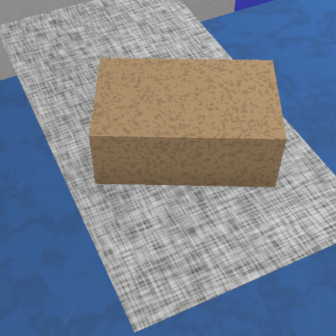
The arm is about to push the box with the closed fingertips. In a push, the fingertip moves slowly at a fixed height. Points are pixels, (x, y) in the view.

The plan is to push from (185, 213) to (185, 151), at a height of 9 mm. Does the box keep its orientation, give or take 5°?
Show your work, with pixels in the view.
In the view, it goes mostly up.
The center of mass is at (185, 120). Projected to the push's height, it's at (184, 138).
The push's line passes through the center of mass.
Pushing up, through the center of mass, slides it with almost no turn.
Answer: Yes
